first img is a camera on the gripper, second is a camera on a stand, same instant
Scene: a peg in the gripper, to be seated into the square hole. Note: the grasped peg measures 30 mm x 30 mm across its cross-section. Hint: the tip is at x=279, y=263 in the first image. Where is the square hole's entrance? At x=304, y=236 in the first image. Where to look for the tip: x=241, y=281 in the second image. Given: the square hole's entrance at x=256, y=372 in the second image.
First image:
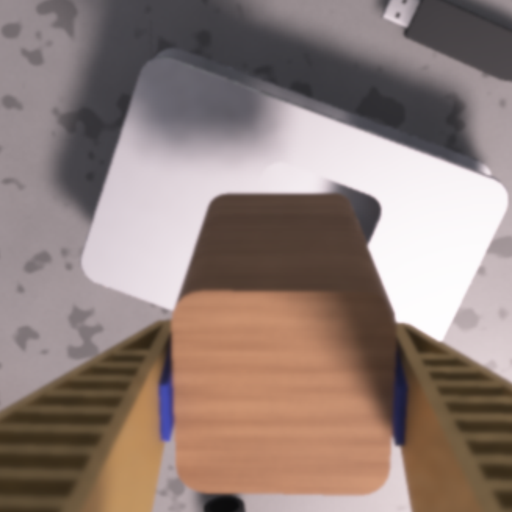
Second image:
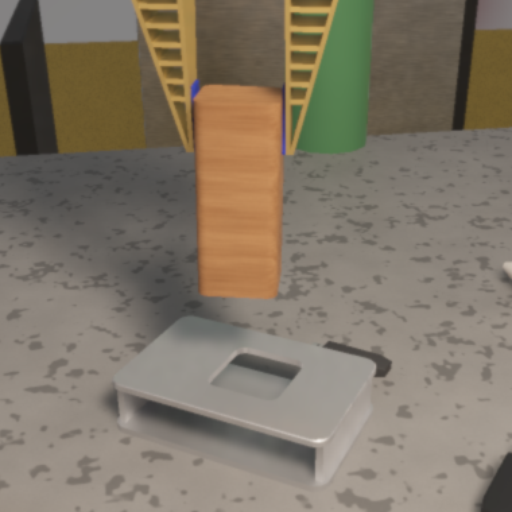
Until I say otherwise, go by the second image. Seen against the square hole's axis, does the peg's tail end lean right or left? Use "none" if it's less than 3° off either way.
none
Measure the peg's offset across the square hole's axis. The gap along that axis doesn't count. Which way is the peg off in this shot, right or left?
It's off to the left.
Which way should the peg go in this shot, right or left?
It should go right.
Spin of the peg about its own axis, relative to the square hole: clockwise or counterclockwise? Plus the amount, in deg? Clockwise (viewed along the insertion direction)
Counterclockwise, 21°
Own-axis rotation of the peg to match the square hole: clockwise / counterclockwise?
Clockwise
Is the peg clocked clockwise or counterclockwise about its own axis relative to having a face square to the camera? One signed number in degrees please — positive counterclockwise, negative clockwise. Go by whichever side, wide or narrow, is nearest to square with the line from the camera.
-7
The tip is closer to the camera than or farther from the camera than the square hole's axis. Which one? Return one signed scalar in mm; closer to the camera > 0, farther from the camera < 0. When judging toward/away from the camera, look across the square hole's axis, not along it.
-6
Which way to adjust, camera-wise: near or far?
Near.
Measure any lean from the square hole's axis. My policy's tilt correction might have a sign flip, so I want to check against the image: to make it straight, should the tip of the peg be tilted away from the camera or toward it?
The tip should be tilted away from the camera.
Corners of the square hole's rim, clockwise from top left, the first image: x=268, y=156, x=388, y=201, x=339, y=312, x=224, y=270
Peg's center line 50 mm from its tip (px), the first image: x=281, y=342
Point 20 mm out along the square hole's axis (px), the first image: x=306, y=261
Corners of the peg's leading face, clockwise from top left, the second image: x=208, y=264, x=282, y=267, x=276, y=299, x=196, y=295
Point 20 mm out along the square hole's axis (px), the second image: x=256, y=330
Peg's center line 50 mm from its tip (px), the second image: x=240, y=155
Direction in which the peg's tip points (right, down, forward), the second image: [-0.03, 0.90, 0.43]
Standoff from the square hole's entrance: 39 mm
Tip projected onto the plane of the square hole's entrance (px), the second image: x=242, y=364
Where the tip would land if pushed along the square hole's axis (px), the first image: x=280, y=215
